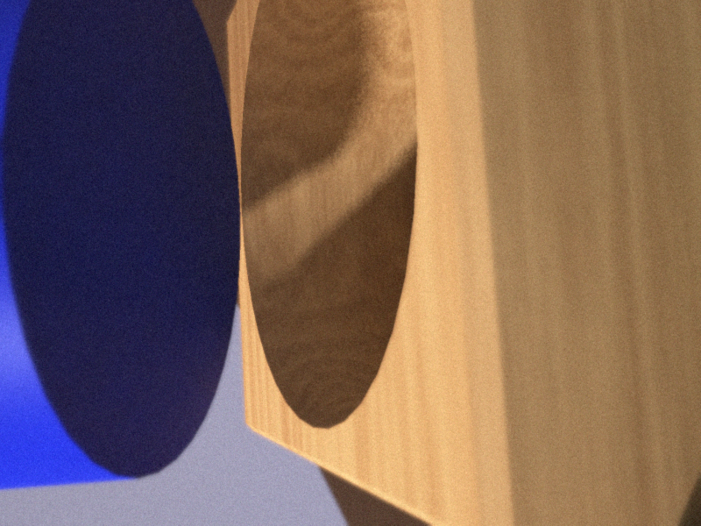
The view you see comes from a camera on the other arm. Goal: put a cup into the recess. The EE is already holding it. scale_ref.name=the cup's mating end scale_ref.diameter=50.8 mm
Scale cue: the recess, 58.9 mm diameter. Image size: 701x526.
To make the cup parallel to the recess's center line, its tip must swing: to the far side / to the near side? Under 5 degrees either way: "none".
Far side

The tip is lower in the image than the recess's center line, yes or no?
Yes

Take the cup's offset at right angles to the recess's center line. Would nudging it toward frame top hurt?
No

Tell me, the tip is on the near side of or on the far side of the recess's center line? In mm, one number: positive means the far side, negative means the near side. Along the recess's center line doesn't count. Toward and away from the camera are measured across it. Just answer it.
-6.1

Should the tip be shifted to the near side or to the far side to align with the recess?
Far side

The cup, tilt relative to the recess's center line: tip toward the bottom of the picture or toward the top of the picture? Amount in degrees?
Up, 3 degrees

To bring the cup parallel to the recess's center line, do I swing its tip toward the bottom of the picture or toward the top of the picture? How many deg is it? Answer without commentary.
Down, 3 degrees

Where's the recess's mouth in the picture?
(298, 168)

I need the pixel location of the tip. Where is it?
(165, 210)

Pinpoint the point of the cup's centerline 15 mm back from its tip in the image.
(25, 213)

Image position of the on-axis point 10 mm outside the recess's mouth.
(211, 165)

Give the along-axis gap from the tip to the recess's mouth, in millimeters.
15.7 mm

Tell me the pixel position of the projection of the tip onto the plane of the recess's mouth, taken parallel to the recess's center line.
(315, 210)

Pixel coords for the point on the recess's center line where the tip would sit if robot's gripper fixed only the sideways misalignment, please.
(157, 164)
